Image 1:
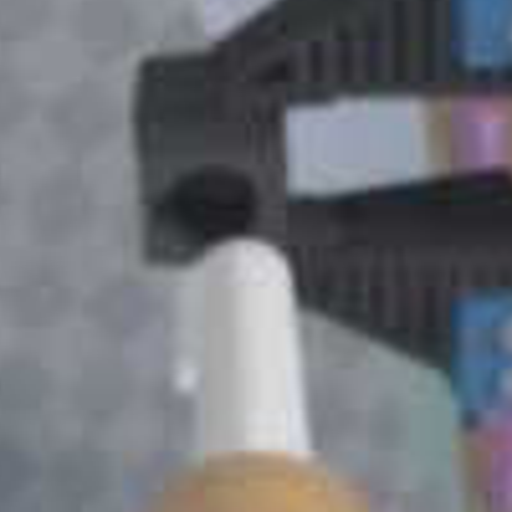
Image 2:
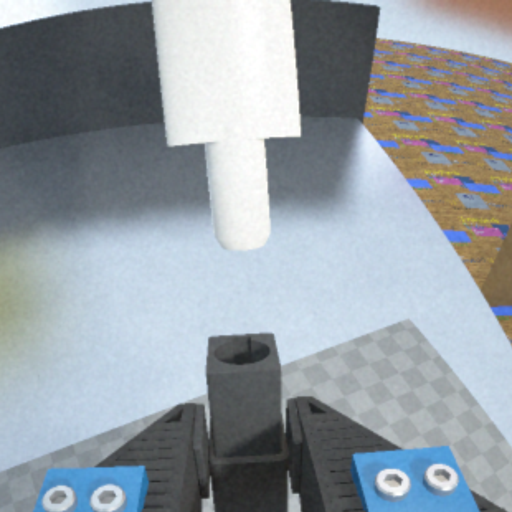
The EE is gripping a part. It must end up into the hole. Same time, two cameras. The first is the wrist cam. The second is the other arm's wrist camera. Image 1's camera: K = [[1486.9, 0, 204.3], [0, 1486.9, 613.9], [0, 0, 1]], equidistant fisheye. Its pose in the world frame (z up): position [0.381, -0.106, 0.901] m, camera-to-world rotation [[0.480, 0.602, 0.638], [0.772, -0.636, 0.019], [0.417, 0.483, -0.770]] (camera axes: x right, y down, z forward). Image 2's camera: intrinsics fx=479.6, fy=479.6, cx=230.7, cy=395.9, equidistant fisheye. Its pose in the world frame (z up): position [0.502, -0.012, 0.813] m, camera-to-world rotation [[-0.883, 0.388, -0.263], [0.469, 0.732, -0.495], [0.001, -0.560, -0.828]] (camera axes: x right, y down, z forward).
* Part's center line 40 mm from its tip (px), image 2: (224, 34)
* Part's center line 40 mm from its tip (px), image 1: (252, 467)
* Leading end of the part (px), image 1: (240, 275)
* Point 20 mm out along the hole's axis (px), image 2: (236, 261)
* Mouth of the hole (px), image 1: (212, 209)
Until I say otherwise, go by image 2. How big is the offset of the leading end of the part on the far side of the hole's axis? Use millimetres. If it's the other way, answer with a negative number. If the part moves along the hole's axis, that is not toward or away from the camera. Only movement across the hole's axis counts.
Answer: -3.1
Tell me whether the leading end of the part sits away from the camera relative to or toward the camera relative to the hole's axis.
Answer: Toward
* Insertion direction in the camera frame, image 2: [0.07, 0.85, 0.52]
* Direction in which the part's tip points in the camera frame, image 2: [0.09, 0.85, 0.52]
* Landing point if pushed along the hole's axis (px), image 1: (236, 198)
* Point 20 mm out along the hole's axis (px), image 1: (213, 273)
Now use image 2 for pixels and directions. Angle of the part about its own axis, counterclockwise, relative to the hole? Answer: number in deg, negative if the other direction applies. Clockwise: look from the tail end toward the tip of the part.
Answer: 0
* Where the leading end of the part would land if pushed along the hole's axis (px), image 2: (249, 357)
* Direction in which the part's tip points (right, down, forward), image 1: [-0.01, -0.62, 0.78]
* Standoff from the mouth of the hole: 24.0 mm
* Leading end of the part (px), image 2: (243, 245)
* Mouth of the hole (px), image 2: (242, 351)
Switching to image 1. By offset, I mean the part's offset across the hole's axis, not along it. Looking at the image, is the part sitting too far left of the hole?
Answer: No
